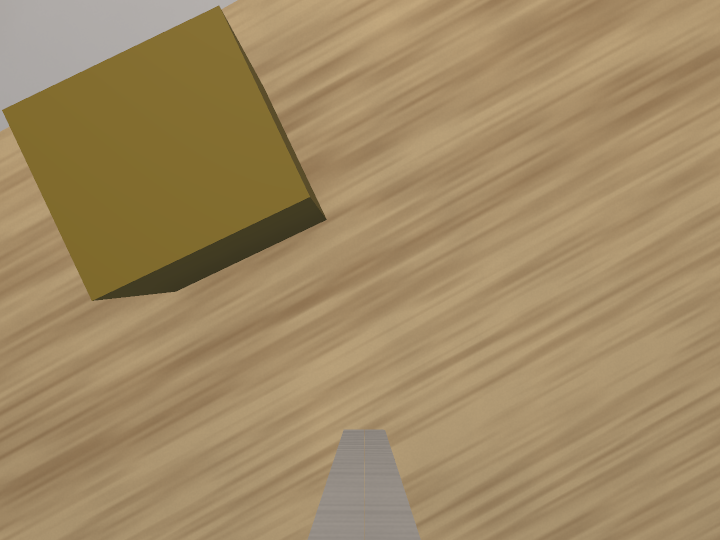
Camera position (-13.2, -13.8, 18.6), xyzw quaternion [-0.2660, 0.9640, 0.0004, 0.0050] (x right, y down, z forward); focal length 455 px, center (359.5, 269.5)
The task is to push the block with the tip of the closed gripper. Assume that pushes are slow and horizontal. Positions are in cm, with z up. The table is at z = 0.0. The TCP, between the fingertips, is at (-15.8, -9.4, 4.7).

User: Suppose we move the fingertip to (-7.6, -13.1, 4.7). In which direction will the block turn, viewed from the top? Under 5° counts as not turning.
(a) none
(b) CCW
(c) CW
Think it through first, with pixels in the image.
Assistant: The push goes from (364, 438) to (195, 194).
In the image, it goes mostly up.
The center of mass is at (193, 174). Projected to the push's height, it's at (171, 162).
The push's line passes through the center of mass.
Pushing up, through the center of mass, slides it with almost no turn.
Answer: a
